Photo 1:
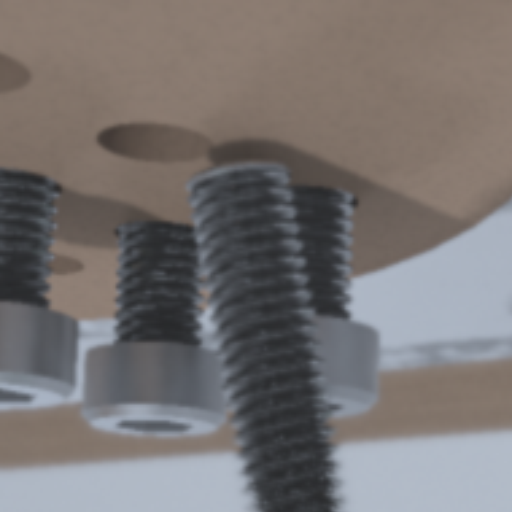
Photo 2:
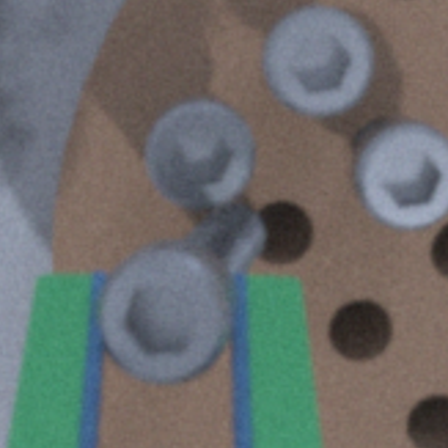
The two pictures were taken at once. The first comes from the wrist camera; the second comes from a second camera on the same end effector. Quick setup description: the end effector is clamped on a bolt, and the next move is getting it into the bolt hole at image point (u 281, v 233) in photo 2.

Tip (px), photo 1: (236, 174)
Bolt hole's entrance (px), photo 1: (155, 143)
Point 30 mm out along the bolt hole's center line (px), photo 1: (139, 465)
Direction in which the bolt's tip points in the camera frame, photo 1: [-0.19, -0.98, 0.11]
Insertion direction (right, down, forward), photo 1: [0.01, -0.98, 0.20]
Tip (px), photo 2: (235, 233)
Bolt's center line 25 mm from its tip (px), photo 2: (206, 266)
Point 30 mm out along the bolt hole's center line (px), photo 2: (300, 289)
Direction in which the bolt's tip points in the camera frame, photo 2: [0.14, -0.06, 0.99]
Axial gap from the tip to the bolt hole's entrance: 2.6 mm
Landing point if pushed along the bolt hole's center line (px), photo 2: (234, 229)
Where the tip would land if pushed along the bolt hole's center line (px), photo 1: (237, 147)

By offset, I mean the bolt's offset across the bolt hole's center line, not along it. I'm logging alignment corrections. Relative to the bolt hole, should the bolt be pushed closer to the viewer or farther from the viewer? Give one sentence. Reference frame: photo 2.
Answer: It should be pushed farther from the viewer.

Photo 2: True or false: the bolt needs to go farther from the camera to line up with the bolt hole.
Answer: True

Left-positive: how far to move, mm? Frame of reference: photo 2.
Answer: -7.1 mm

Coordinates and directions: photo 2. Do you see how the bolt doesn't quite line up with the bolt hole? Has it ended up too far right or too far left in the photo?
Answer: It's ended up too far left.

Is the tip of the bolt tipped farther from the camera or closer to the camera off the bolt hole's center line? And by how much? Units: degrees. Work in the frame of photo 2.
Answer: 7.3° farther
